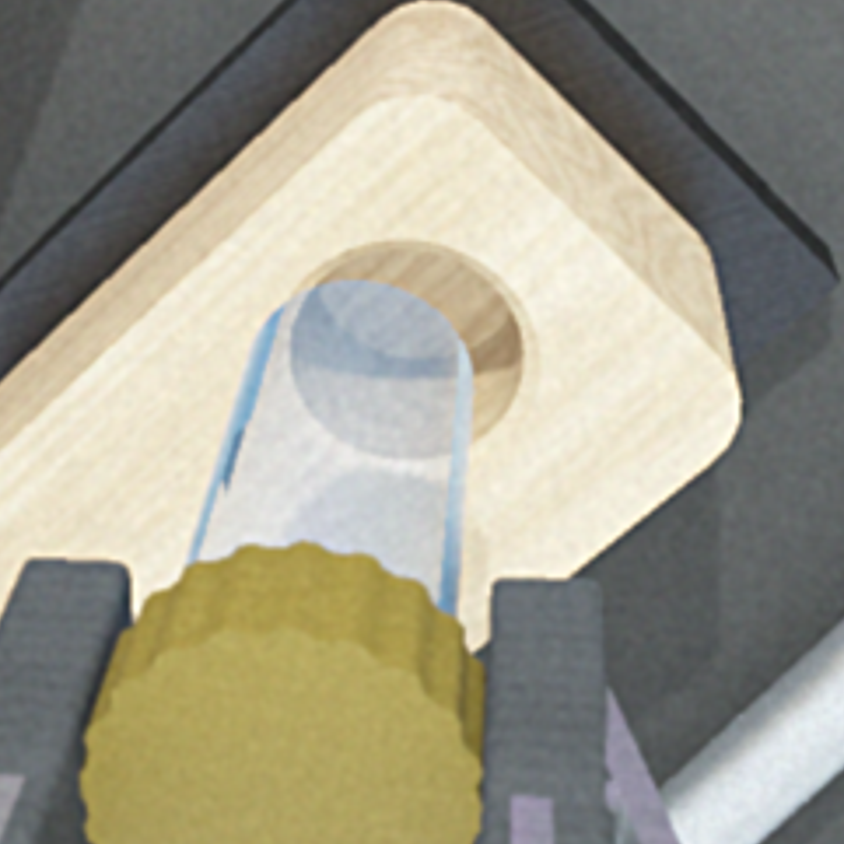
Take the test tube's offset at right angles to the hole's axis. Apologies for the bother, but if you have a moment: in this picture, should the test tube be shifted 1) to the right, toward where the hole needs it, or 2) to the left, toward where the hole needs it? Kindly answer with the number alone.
1

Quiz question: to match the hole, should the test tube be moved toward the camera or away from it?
Away from it
